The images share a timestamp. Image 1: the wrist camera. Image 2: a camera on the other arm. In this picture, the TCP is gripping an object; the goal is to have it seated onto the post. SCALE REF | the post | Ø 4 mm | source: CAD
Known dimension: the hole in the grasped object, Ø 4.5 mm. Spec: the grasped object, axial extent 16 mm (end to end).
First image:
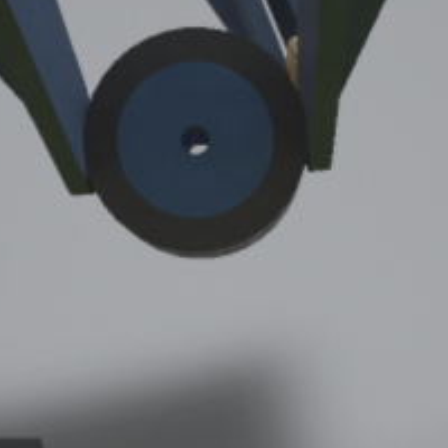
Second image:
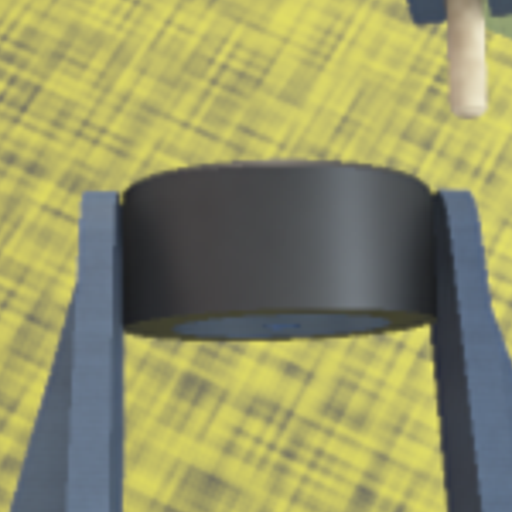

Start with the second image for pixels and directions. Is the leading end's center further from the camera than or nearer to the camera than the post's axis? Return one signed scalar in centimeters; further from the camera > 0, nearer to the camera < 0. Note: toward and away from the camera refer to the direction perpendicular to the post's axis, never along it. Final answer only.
1.7
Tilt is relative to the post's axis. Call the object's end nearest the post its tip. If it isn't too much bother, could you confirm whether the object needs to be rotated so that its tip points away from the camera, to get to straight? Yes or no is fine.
No
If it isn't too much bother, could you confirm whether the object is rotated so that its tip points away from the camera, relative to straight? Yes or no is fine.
Yes
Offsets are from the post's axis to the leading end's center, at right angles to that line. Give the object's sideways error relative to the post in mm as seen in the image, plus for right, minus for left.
-22 mm
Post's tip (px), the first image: (298, 46)
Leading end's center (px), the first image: (200, 157)
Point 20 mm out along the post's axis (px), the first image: (305, 13)
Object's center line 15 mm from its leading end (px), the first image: (195, 140)
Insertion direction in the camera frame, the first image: [0.02, -0.03, 1.00]
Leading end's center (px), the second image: (279, 191)
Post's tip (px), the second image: (468, 116)
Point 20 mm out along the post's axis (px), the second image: (476, 300)
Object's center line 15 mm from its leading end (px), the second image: (282, 317)
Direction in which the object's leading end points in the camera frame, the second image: [-0.05, -0.99, 0.13]
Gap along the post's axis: 0.5 cm
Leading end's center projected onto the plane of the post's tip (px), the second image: (278, 148)
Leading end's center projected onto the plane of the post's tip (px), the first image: (202, 161)
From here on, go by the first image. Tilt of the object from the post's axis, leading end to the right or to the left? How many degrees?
0°
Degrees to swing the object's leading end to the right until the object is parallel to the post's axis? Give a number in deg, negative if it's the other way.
0
